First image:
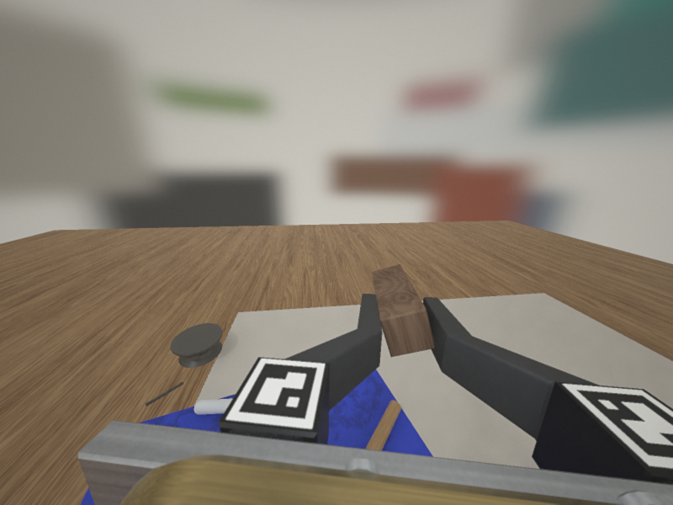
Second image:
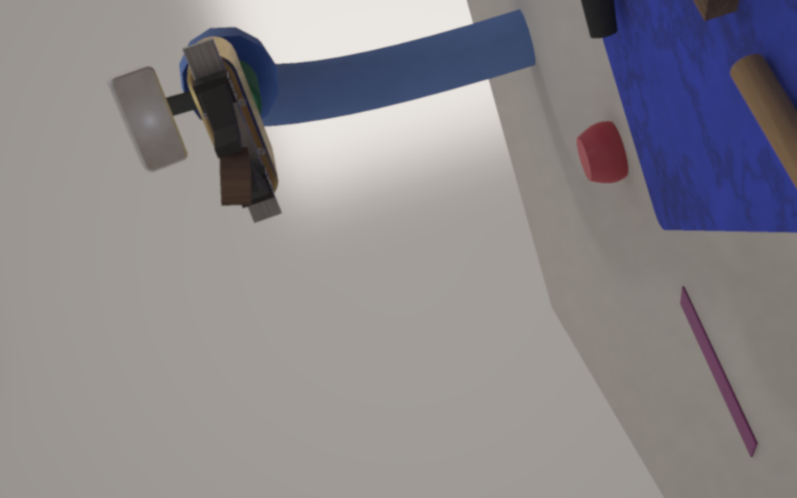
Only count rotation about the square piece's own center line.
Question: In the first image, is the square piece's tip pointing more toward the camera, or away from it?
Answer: Away
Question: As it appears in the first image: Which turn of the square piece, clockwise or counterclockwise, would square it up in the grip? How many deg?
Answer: Clockwise, 19 degrees
